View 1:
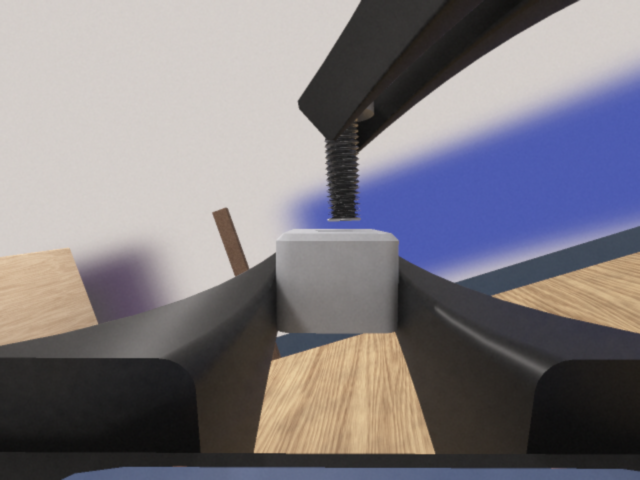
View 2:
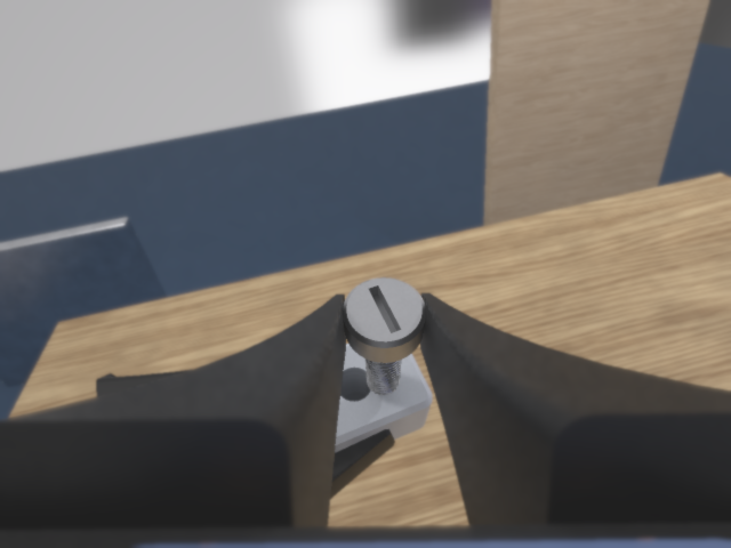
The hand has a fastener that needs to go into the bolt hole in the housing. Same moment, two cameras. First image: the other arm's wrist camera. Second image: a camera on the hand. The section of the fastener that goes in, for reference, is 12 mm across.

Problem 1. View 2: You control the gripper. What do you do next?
Tilt the fastener's rear end 2 deg nearer to the camera, pivoting on its tip. Shift the fastener 10 mm to the left. Then push it straight in.
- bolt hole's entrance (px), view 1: (334, 230)
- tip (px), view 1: (344, 220)
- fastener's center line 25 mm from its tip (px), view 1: (341, 148)
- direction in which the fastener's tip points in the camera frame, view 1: [0.04, 1.00, 0.05]
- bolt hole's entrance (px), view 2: (354, 384)
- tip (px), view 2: (383, 380)
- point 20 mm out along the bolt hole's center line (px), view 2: (352, 360)
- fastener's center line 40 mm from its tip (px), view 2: (384, 319)
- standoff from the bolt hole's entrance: 3 mm
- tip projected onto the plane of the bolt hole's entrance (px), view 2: (382, 383)
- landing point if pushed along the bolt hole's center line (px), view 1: (344, 230)

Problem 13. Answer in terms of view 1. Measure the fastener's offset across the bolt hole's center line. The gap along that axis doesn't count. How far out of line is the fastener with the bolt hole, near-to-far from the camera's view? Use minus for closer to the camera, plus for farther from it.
+10 mm

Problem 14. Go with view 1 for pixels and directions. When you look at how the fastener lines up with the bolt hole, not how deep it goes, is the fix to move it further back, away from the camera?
No

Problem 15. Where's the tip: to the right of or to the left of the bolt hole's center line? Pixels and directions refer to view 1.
right

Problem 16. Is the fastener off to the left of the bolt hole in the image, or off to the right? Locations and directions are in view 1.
It's off to the right.
